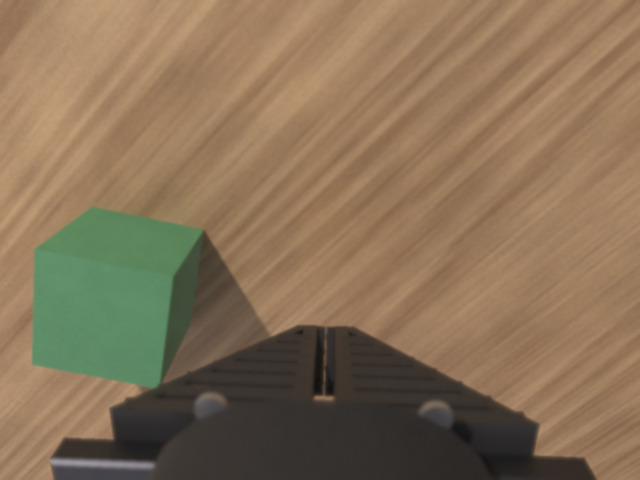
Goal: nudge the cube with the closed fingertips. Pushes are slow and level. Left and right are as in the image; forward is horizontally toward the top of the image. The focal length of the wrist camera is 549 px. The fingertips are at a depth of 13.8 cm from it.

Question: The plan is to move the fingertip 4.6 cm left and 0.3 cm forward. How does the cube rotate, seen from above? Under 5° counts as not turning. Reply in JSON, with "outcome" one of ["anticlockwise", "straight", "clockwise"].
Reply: {"outcome": "clockwise"}

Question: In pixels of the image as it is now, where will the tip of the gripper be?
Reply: [143, 319]

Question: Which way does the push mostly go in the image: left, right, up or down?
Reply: left

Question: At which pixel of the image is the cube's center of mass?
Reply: [123, 292]
